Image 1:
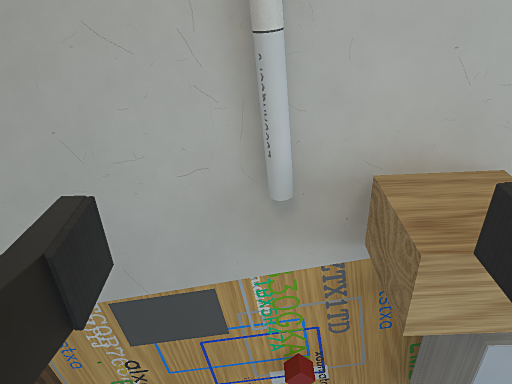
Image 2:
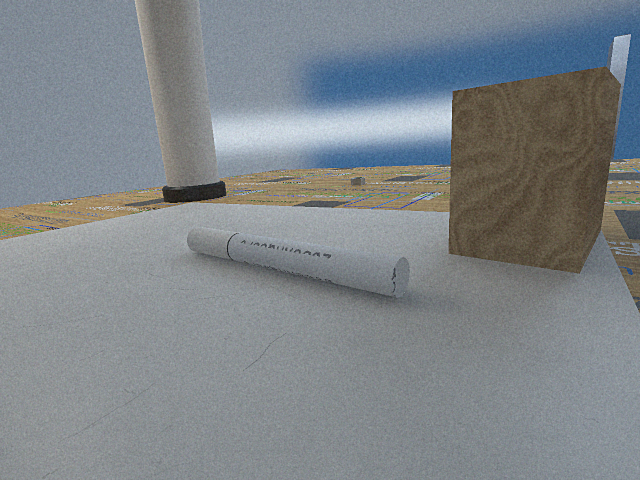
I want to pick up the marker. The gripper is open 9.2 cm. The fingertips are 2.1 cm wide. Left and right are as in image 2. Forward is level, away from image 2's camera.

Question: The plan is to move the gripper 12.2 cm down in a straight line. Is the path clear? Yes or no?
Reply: Yes
